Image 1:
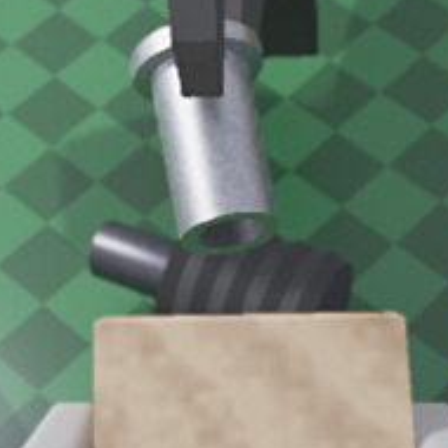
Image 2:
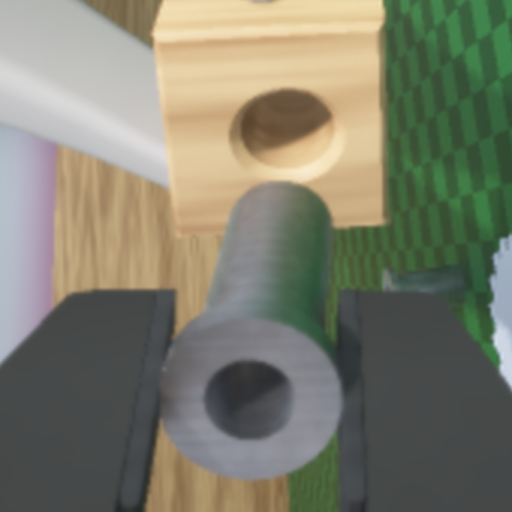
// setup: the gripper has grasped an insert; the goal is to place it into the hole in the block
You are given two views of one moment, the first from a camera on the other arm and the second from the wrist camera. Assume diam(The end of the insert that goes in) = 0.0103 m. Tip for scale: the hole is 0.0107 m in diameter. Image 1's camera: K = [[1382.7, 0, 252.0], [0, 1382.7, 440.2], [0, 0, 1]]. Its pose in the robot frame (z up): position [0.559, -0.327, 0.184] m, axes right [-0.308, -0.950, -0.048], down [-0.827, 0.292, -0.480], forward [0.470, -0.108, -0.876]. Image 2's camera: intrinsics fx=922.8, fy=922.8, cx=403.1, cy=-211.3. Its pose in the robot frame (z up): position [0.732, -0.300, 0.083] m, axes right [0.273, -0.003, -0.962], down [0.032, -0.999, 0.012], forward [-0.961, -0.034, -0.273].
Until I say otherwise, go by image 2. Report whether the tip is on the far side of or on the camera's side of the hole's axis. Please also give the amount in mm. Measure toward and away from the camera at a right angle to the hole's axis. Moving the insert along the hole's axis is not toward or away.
Camera's side, 1 mm

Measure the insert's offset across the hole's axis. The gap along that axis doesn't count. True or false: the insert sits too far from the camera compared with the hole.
False

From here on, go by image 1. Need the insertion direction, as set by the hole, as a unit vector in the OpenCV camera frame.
[0.04, 0.95, -0.30]

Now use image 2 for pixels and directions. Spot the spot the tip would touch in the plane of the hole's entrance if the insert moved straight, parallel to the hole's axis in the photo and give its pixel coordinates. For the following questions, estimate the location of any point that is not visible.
[287, 130]

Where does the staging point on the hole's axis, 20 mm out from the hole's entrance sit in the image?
[276, 281]

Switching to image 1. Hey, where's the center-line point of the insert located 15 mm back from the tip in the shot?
[204, 102]

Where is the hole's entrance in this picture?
[243, 366]

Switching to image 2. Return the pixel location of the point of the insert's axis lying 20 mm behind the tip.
[250, 395]

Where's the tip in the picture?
[280, 228]

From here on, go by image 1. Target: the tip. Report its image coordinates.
[230, 233]

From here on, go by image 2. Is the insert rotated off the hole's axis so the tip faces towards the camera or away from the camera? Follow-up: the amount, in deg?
Away, 8°

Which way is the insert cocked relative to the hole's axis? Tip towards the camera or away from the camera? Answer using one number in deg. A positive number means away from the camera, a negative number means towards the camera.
8

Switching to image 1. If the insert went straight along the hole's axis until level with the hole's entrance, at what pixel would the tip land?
[235, 367]

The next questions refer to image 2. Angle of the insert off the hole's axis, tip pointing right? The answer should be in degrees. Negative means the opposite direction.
4

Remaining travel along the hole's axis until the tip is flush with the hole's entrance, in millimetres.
14 mm

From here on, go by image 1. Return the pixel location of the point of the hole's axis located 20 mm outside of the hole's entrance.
[236, 184]

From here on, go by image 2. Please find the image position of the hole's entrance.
[287, 136]

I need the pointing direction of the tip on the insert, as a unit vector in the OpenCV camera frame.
[-0.02, -0.16, 0.99]

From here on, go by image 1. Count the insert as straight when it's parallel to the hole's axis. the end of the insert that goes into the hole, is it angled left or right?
right

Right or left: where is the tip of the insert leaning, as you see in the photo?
right
